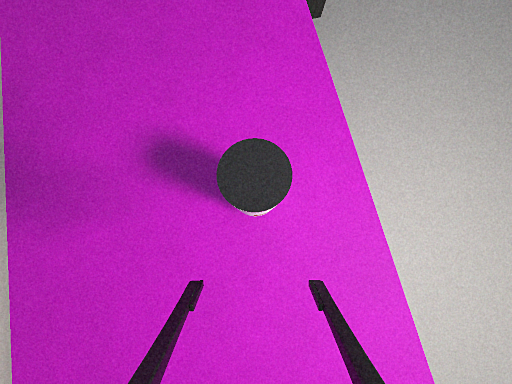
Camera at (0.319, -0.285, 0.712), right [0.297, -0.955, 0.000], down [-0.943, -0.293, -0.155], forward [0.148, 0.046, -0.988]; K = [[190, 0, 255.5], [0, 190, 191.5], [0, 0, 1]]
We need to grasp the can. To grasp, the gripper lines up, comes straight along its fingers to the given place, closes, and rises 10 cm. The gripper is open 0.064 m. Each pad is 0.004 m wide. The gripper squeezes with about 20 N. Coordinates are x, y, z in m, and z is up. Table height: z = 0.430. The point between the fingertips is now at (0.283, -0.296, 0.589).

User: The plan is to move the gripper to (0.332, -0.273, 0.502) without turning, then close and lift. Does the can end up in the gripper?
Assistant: No.
